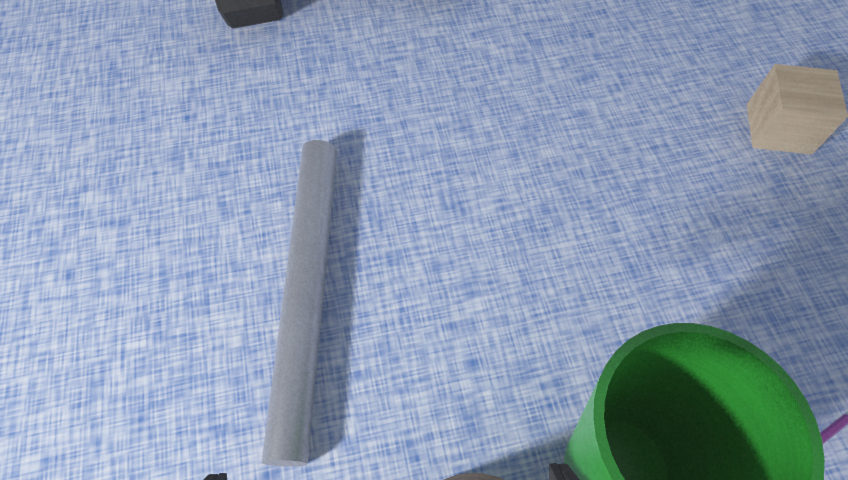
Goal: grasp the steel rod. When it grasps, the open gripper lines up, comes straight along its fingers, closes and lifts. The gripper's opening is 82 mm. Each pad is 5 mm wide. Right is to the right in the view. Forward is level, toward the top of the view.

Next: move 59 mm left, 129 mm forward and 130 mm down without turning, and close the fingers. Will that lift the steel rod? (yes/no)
yes

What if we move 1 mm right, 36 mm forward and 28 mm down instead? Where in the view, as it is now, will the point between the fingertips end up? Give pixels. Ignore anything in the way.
(400, 369)

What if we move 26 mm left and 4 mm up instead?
(285, 474)

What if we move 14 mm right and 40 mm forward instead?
(441, 328)

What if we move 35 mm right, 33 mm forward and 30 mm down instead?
(502, 379)
